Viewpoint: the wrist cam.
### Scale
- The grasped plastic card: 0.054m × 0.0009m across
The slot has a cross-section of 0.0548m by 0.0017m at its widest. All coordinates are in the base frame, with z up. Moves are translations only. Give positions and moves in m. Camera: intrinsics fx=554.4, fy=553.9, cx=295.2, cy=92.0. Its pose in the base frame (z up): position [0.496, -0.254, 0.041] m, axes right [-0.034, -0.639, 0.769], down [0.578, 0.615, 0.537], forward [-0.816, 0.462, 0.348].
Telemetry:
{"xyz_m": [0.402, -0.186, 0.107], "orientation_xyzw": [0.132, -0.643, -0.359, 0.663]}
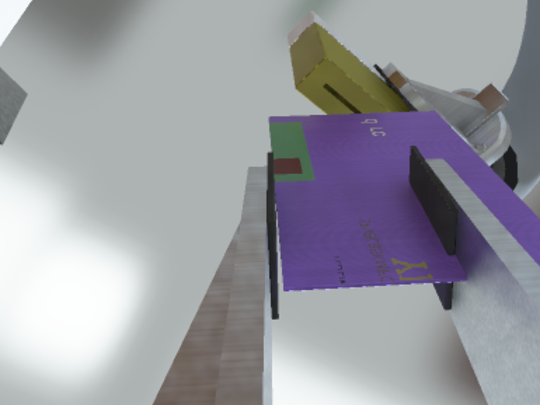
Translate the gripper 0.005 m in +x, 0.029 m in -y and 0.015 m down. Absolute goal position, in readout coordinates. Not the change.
[0.407, -0.215, 0.092]
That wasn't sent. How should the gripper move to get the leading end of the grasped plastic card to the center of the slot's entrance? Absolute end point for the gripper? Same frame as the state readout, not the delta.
[0.400, -0.186, 0.121]
